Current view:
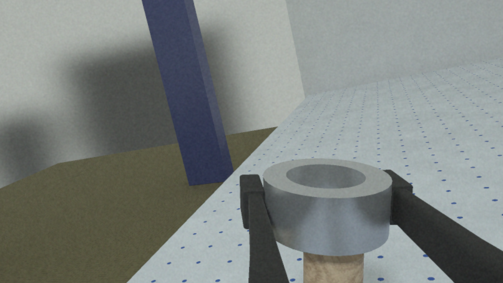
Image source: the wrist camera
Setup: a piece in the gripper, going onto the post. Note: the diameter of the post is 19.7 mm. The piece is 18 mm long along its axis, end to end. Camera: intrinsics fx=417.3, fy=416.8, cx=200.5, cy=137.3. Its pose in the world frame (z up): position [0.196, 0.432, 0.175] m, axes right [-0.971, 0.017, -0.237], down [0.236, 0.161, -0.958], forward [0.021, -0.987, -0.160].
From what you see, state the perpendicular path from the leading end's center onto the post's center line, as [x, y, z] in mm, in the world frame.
[-3.1, 0.3, -0.6]

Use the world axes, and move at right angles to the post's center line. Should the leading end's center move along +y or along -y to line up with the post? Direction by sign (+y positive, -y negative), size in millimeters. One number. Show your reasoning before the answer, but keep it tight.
Move right ≈ 3.1 mm, along [-0.93, 0.31, -0.19]
Move to the far side ≈ 0.7 mm, along [-0.31, -0.95, -0.04]
y: 3.1 × 0.31 + 0.7 × -0.95 = 0.3 mm
So: 0.3

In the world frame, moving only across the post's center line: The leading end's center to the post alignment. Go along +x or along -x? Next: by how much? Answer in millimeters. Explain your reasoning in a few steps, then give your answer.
Move right ≈ 3.1 mm, along [-0.93, 0.31, -0.19]
Move to the far side ≈ 0.7 mm, along [-0.31, -0.95, -0.04]
x: 3.1 × -0.93 + 0.7 × -0.31 = -3.1 mm
So: -x, 3.1 mm

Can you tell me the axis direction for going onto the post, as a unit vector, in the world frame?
[0.19, -0.02, -0.98]

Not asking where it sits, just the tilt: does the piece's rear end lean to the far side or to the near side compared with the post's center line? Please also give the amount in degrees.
Near side, 2°

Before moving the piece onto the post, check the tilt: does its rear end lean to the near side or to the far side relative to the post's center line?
Near side

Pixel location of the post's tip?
(333,249)

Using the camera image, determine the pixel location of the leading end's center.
(323,226)

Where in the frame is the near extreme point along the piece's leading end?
(322,255)

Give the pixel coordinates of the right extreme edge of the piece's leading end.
(388,231)

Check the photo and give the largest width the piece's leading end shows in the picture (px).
126 px

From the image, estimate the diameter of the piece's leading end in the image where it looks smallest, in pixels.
52 px

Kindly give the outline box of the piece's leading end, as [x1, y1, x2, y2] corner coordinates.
[263, 203, 388, 256]

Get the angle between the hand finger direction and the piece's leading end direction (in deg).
90°

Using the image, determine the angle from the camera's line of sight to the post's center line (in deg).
65°

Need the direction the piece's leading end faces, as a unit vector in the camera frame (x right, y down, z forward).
[0.05, 0.97, 0.23]

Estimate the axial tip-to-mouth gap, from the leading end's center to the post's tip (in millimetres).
8.2 mm

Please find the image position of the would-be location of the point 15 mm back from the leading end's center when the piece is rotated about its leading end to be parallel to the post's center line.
(324,183)

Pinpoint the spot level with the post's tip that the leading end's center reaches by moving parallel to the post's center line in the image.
(323,249)

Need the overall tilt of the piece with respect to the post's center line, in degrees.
2°
